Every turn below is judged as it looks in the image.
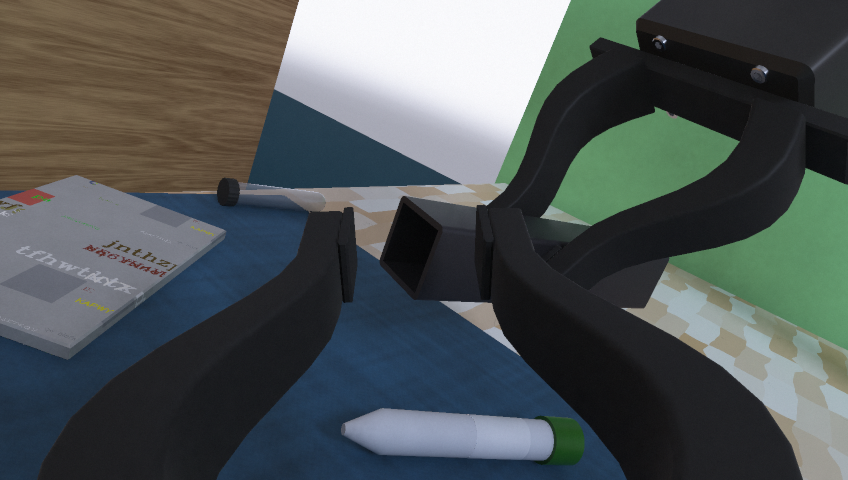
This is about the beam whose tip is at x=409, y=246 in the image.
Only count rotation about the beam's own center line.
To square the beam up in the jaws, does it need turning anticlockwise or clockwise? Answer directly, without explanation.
Clockwise
